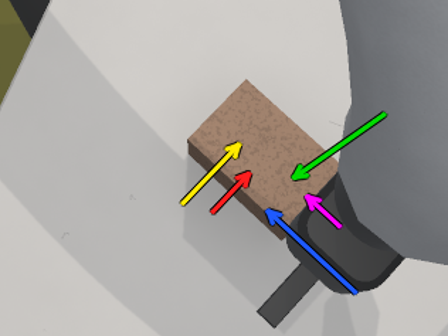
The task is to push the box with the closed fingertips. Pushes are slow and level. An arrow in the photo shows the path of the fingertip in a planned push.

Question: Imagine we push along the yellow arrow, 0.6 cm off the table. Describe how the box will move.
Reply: It slides, and turns clockwise by about 35° (seen from above).
